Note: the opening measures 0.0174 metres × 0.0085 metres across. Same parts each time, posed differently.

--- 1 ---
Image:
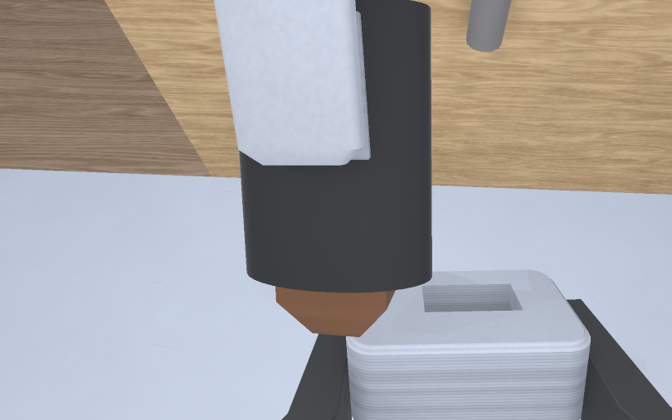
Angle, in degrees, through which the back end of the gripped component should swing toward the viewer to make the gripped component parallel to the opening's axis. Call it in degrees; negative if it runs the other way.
+9

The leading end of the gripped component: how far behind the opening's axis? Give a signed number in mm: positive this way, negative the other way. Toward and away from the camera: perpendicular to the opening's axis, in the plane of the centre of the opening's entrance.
-16.6

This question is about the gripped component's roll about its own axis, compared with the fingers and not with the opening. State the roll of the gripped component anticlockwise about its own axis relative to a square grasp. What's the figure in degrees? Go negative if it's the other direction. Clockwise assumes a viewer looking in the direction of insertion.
0
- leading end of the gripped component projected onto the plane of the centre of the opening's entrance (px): (341, 363)
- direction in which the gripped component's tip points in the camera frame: [0.02, 0.99, 0.12]

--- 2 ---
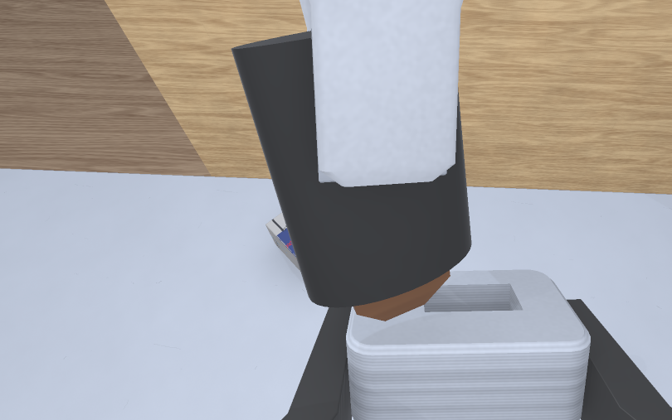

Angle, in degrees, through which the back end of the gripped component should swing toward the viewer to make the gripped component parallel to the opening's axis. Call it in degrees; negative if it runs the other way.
-9

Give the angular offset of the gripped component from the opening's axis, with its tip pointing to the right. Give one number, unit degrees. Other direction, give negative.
+6

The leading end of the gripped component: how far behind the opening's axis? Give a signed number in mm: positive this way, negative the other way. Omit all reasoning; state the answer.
-9.6

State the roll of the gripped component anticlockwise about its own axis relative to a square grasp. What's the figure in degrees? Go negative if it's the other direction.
+8
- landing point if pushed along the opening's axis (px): (402, 327)
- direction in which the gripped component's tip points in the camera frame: [0.15, 0.90, 0.41]

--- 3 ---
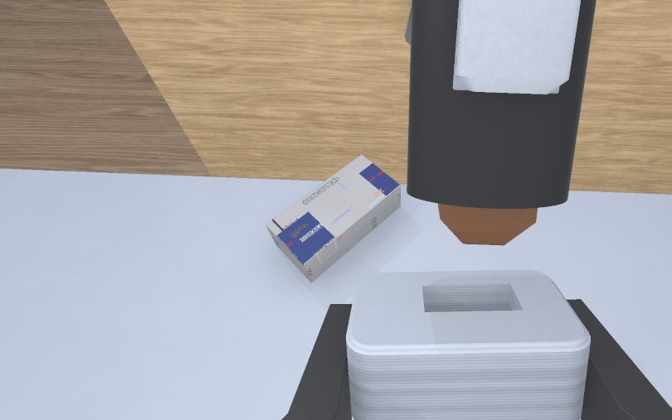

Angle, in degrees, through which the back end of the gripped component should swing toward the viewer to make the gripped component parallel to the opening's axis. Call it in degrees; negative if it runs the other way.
+1

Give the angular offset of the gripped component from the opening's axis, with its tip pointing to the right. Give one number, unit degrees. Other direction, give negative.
-3

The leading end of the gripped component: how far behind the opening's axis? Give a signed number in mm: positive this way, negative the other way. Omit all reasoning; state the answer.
-0.9

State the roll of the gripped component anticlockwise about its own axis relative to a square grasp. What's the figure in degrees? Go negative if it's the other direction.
-4
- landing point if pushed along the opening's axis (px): (480, 301)
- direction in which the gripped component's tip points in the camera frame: [-0.02, 0.96, 0.27]

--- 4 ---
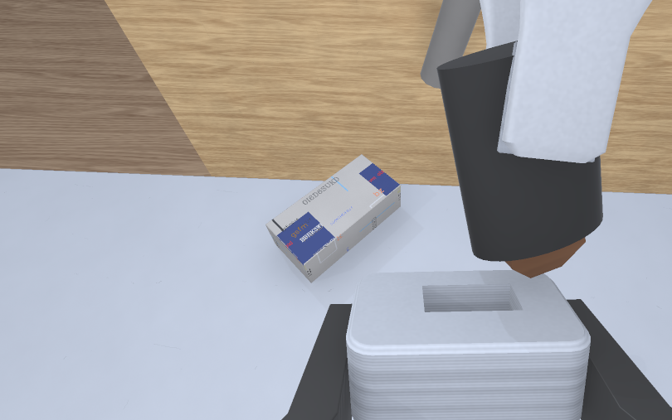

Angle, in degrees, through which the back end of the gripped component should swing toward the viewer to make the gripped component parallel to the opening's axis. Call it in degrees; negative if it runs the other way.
-10

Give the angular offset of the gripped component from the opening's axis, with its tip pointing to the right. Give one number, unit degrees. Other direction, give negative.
+10

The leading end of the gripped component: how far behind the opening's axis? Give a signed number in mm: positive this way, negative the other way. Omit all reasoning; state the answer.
+10.7

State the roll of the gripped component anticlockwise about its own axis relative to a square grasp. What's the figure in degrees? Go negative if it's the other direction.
+12
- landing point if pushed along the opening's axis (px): (541, 276)
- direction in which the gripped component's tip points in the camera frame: [0.23, 0.90, 0.37]

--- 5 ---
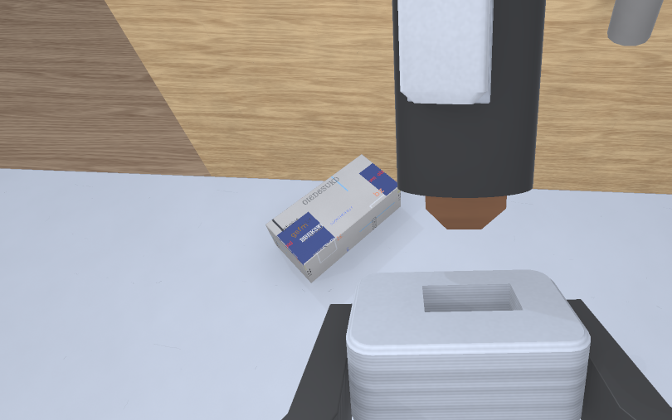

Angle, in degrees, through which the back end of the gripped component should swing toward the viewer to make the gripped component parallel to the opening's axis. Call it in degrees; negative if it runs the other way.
0

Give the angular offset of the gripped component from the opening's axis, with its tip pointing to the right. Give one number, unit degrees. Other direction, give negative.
0

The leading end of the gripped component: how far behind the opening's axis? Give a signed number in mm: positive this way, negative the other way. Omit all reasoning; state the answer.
+10.9

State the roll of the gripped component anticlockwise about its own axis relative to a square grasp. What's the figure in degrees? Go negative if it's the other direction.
+25
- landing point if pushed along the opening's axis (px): (462, 267)
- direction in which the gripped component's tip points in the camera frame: [0.03, 0.96, 0.27]

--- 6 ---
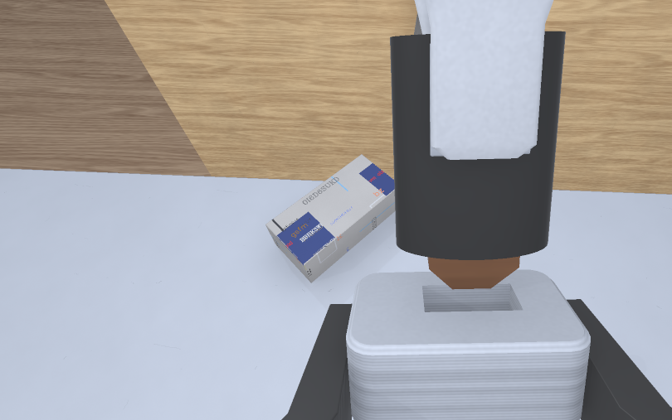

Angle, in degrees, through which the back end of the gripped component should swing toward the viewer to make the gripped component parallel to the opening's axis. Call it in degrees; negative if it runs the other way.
0

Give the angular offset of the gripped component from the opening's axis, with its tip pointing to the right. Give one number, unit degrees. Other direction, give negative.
0

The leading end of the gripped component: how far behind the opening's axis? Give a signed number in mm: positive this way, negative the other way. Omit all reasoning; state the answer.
0.0

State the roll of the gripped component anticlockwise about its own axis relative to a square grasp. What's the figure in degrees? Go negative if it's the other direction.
0
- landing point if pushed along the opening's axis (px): (469, 297)
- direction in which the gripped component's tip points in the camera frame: [0.03, 0.96, 0.27]

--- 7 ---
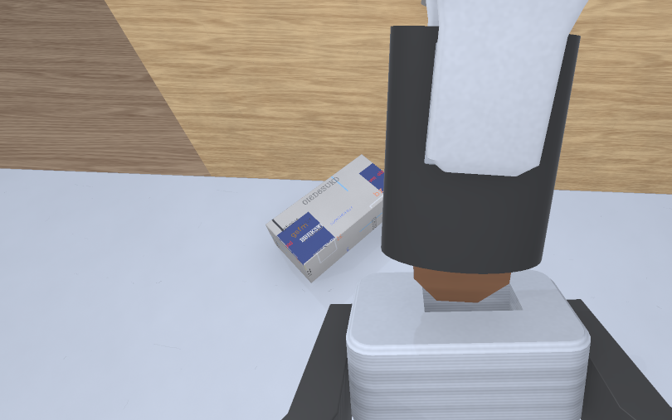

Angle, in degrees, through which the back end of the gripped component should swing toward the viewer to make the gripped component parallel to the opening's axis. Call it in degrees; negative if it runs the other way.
0

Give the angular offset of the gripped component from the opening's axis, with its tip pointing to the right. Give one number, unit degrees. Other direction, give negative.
-5

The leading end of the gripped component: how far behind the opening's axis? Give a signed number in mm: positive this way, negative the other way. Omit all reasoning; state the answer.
-4.7

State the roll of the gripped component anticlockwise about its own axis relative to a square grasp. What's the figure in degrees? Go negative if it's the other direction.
-1
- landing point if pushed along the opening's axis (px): (455, 311)
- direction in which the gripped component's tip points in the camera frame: [-0.05, 0.96, 0.29]

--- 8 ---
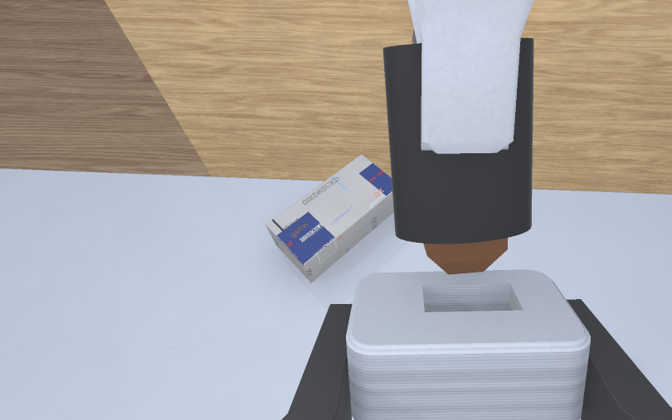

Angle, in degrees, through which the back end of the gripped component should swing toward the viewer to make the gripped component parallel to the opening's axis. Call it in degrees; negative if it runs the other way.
+3

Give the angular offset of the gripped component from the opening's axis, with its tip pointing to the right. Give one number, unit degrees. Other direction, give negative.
+3

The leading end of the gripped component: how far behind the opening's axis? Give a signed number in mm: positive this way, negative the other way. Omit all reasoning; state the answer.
+6.8

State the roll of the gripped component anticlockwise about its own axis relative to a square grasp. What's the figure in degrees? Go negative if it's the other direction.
+4
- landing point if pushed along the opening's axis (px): (464, 277)
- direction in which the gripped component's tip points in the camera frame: [0.06, 0.97, 0.22]
